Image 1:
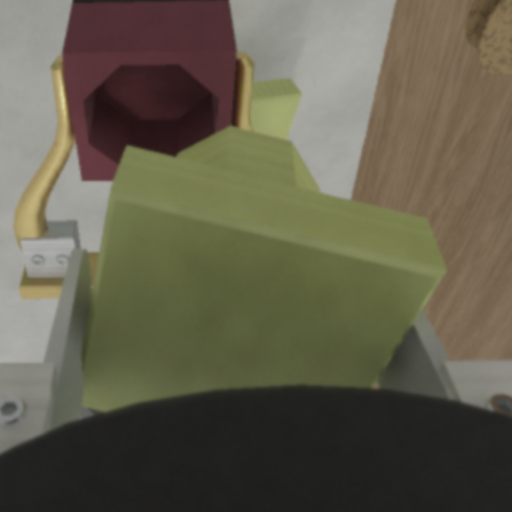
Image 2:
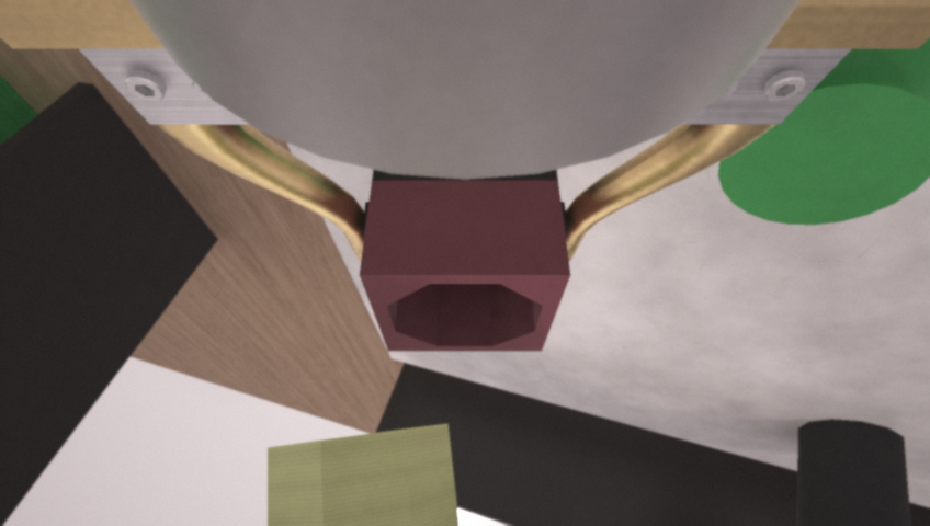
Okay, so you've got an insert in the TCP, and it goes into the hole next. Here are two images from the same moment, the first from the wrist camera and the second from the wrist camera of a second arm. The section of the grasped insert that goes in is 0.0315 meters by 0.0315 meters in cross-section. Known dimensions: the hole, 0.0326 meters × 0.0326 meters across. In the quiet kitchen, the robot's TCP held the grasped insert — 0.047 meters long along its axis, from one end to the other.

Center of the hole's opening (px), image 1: [151, 122]
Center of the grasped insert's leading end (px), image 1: [240, 196]
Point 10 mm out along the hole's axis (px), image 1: [151, 148]
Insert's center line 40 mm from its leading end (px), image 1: [234, 321]
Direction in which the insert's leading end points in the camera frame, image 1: [0.14, -0.57, 0.81]
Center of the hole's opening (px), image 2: [464, 319]
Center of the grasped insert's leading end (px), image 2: [361, 435]
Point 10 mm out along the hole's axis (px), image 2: [464, 362]
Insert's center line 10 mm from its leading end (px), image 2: [364, 492]
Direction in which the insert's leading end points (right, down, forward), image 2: [-0.13, -0.94, 0.32]
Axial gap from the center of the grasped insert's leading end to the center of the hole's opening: 25.0 mm
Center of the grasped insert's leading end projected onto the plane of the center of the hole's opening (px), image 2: [374, 316]
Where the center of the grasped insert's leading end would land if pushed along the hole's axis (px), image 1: [231, 125]
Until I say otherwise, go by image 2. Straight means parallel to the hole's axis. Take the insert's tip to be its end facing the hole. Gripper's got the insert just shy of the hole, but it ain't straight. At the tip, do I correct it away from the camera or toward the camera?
Away
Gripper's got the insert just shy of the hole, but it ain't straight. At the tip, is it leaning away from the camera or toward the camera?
Toward
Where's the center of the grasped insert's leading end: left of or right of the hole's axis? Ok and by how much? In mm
Left, 19.9 mm
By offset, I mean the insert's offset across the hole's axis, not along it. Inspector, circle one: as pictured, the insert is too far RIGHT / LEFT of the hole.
Left
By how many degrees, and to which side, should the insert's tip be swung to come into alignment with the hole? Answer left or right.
8.5 degrees, right
